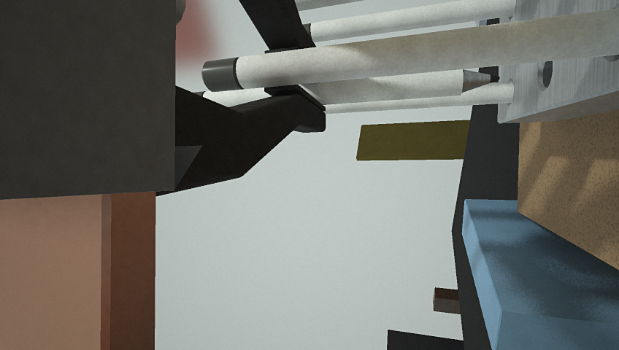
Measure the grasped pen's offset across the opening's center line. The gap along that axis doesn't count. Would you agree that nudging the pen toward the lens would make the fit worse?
Yes
